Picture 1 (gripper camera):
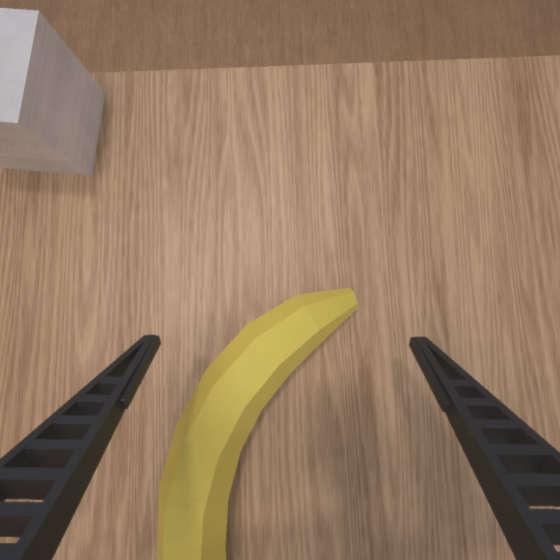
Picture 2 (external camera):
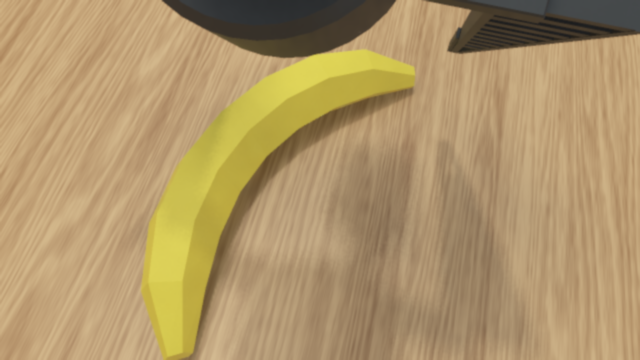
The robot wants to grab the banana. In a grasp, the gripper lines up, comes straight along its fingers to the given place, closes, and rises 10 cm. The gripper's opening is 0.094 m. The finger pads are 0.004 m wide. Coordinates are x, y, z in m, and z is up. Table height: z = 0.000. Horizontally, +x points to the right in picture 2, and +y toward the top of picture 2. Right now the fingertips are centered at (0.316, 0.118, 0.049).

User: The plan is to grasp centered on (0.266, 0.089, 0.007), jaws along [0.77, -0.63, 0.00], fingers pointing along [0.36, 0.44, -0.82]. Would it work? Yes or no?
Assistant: Yes
